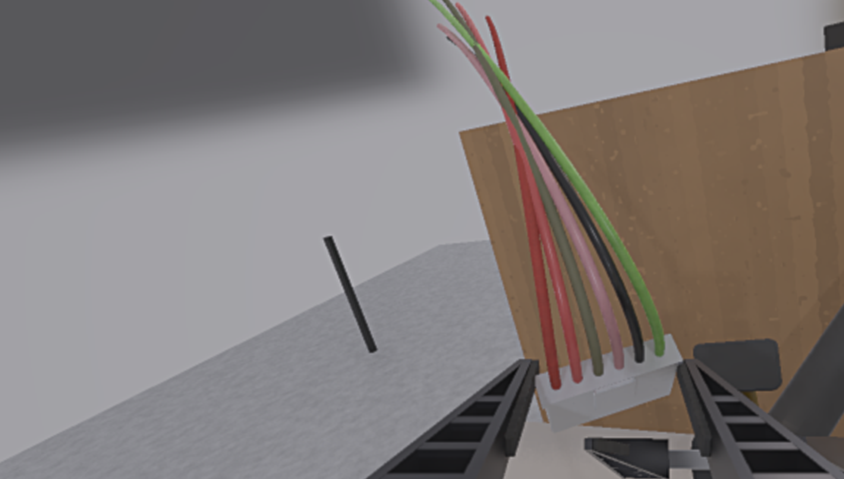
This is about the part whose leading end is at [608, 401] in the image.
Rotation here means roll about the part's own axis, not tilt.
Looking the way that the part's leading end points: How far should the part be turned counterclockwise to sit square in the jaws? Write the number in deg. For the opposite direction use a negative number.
-19
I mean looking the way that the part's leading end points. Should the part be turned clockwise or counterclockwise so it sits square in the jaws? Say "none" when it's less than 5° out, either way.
clockwise
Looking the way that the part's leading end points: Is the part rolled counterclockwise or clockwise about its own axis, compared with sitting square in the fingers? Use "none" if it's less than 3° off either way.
counterclockwise
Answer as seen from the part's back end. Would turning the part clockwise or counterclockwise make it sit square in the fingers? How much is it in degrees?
19° clockwise
